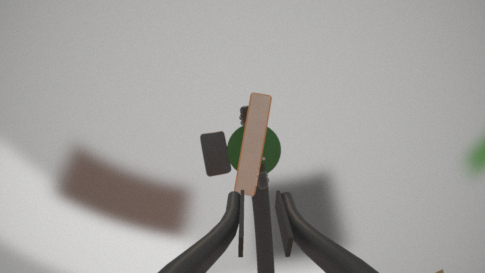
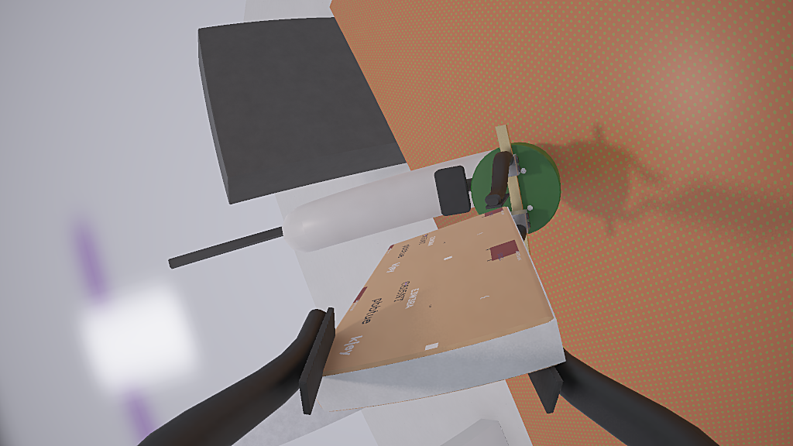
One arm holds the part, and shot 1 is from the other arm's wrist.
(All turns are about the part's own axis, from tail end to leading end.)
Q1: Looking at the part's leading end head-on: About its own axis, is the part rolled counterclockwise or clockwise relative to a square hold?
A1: clockwise
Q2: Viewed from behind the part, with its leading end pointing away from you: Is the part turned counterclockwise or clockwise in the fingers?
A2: counterclockwise
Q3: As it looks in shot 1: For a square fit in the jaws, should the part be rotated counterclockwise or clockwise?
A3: counterclockwise
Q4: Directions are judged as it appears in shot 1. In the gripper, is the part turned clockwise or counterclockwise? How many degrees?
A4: 23.8° clockwise
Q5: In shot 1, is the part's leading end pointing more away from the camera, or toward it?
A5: toward
